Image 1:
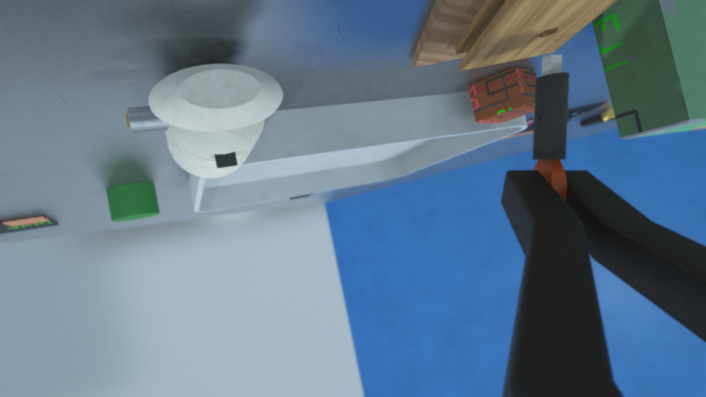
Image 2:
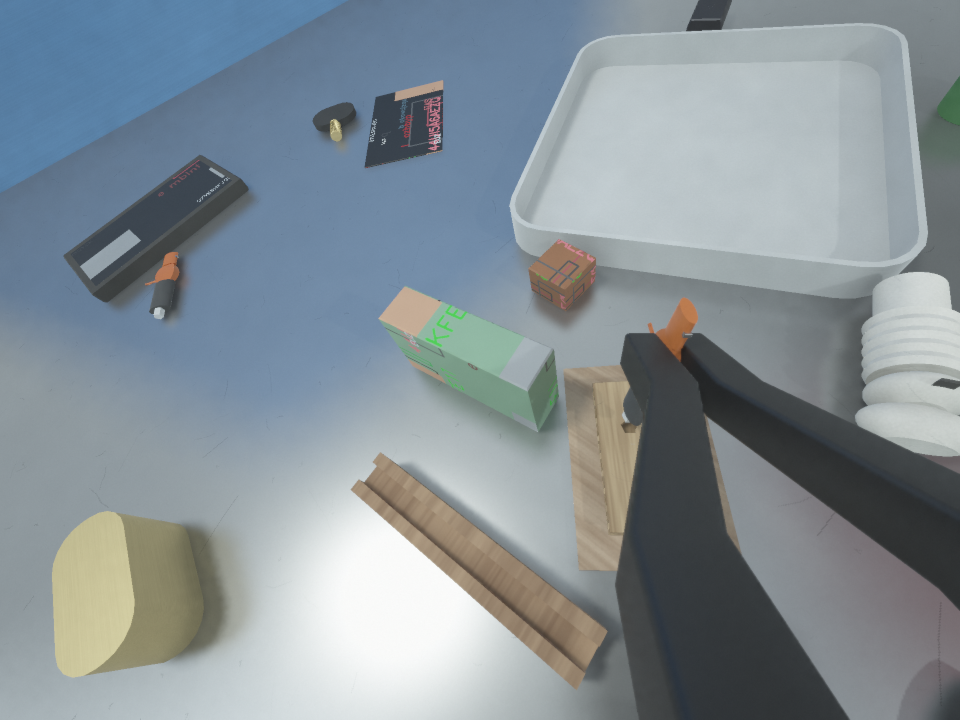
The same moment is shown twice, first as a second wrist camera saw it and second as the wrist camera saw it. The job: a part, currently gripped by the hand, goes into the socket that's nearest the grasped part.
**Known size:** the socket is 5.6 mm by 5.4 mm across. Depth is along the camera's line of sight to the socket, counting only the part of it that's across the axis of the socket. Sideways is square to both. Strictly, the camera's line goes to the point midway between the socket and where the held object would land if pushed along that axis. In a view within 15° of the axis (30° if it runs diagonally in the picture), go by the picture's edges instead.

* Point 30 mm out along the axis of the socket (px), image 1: (574, 146)
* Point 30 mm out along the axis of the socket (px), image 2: (639, 391)
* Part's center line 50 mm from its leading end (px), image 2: (684, 317)
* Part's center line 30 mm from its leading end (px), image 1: (548, 172)
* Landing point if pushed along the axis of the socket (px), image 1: (547, 34)
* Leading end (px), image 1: (552, 56)
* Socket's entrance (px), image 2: (629, 426)
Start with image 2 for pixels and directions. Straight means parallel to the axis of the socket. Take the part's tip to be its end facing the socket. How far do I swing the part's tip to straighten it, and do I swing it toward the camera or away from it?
13°, away from the camera
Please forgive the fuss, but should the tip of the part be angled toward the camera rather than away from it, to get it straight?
No
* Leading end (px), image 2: (628, 417)
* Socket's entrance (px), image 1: (547, 32)
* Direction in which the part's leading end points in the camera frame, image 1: [0.00, -1.00, -0.09]
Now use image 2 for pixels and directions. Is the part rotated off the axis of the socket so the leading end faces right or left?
Left
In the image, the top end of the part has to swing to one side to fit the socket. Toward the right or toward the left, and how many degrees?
Toward the left, 7°
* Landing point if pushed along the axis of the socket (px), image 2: (627, 423)
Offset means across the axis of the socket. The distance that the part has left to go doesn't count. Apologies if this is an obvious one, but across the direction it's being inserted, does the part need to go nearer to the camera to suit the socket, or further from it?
nearer
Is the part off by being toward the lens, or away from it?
Away from the lens, 1 mm.
